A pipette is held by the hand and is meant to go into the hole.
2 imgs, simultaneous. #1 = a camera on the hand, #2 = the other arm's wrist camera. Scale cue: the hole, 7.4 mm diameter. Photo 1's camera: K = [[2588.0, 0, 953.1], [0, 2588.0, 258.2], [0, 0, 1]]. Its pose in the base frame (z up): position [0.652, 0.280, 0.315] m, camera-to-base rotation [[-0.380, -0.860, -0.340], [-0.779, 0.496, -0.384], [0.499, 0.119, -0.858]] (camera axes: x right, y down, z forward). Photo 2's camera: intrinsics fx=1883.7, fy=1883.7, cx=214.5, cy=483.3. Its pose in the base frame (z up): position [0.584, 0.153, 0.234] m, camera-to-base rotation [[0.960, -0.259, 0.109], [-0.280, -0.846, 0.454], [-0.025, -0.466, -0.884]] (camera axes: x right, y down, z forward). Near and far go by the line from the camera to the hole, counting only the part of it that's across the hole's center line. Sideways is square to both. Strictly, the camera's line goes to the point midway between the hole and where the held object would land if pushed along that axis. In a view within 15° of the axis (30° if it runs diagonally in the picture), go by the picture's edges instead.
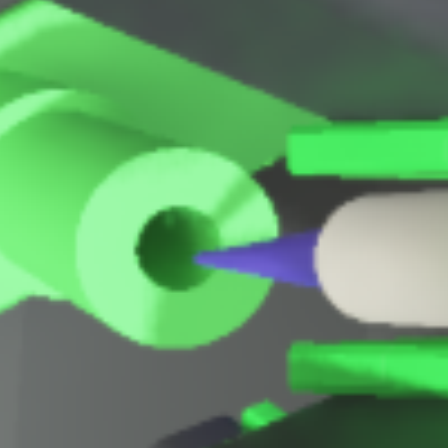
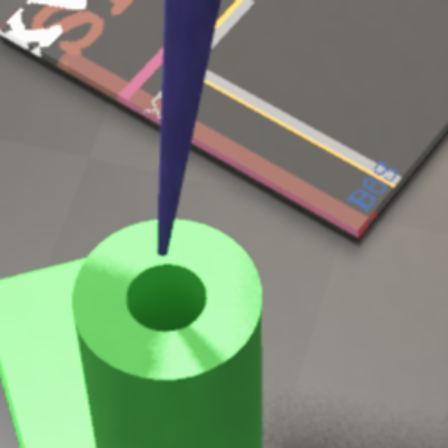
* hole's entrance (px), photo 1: [179, 248]
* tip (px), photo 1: [201, 258]
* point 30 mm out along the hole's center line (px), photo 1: [274, 294]
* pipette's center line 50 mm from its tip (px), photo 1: [388, 258]
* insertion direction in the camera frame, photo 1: [-0.50, -0.12, 0.86]
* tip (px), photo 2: [162, 251]
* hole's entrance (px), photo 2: [166, 297]
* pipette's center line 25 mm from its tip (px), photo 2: [184, 68]
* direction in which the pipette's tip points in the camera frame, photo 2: [-0.09, 0.44, 0.89]
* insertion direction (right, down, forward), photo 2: [0.03, 0.47, 0.88]
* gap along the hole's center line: 7 mm
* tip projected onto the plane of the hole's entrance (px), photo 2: [166, 298]
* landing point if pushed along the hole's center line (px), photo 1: [180, 248]

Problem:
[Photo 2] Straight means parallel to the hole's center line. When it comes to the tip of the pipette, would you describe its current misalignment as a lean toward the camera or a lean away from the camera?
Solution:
Away

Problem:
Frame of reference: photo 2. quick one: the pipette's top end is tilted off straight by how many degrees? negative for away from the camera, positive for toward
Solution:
+2°

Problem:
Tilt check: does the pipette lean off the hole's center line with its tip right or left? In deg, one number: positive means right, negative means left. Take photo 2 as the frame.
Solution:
-7

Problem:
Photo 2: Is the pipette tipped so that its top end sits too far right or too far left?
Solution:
right

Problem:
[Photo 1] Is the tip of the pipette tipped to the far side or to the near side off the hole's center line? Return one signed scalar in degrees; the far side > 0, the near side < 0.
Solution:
3

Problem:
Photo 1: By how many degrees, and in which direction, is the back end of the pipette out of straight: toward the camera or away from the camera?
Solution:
3°, toward the camera
